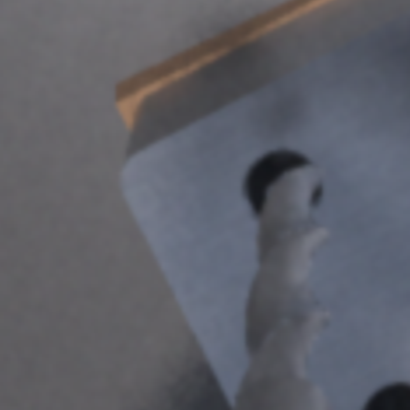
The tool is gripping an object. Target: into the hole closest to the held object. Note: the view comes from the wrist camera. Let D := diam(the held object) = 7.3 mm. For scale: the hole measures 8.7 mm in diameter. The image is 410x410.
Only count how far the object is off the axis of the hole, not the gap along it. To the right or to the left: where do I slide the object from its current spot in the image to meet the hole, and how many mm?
To the left, 1.7 mm

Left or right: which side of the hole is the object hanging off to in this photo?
right

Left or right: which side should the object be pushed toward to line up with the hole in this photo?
left

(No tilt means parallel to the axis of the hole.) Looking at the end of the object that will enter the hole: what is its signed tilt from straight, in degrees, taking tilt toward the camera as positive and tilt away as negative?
-2.2°

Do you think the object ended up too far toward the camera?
Yes

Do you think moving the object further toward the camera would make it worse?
Yes

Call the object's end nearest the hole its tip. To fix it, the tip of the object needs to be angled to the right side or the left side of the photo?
It needs to be angled to the left side.
